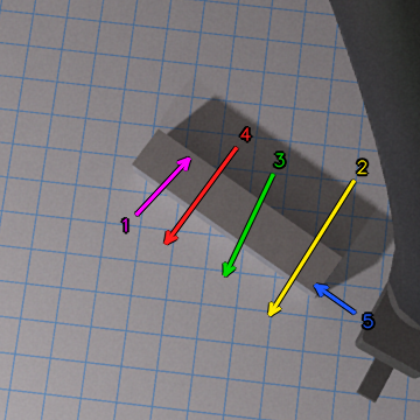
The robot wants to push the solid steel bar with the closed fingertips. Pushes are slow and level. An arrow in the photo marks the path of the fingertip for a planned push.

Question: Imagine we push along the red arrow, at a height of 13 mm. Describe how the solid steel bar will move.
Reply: It slides, and turns counterclockwise by about 45° (seen from above).
